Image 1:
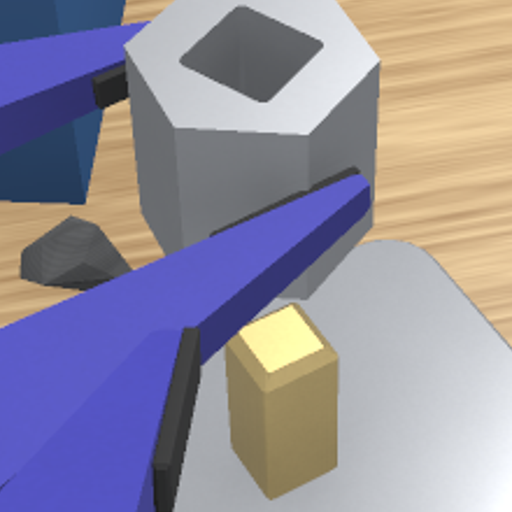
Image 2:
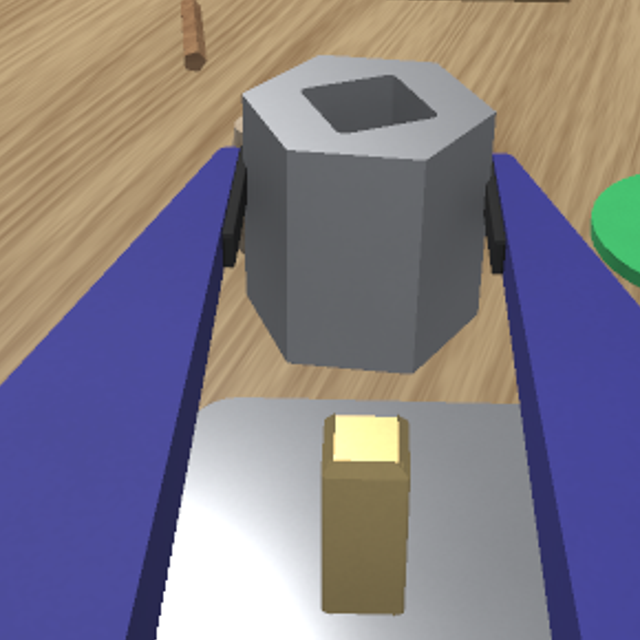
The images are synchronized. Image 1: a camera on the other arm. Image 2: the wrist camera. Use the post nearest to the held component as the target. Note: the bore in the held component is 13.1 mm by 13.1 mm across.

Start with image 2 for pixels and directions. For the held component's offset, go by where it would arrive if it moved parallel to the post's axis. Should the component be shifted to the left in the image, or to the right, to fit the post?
It should be shifted to the right.
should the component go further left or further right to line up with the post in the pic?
further right
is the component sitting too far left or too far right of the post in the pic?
too far left
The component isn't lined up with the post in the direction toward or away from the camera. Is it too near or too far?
Too near
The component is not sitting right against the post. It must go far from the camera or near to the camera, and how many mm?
Far from the camera, by 2 mm.
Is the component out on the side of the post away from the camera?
No
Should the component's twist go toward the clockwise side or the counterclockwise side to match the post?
clockwise
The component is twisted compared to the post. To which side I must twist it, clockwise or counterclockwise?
Clockwise
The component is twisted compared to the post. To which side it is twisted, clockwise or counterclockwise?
Counterclockwise
